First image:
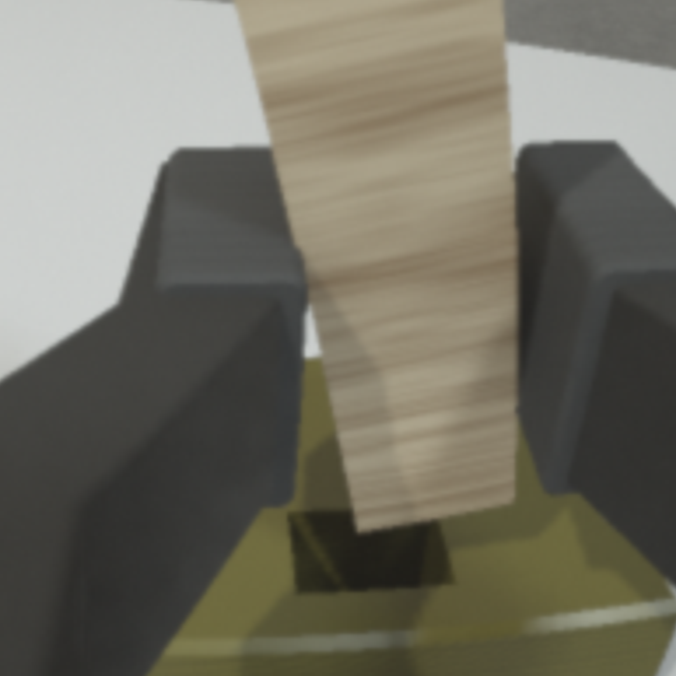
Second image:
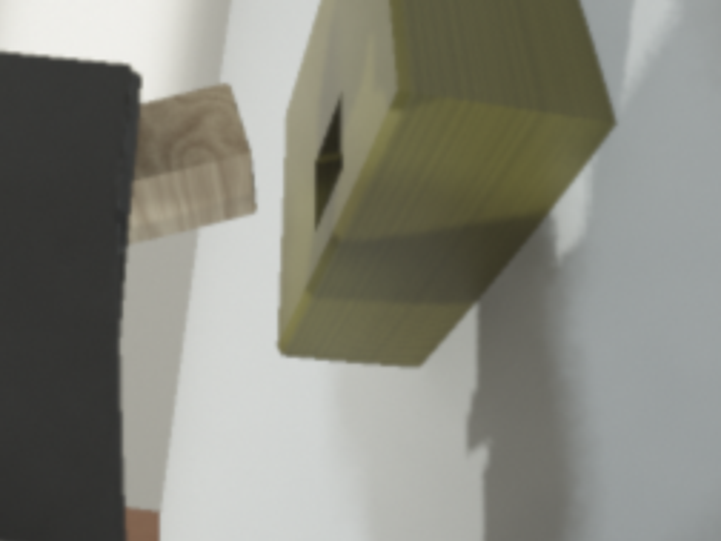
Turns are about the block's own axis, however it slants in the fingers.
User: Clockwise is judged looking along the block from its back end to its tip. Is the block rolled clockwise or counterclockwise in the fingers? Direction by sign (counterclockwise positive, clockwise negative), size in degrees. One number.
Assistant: 2

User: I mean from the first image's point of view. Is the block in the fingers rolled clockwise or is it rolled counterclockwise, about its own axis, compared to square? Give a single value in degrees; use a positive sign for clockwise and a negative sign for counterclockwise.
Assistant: -2

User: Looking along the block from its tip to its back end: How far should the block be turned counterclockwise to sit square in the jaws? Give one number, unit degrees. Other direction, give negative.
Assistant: 2
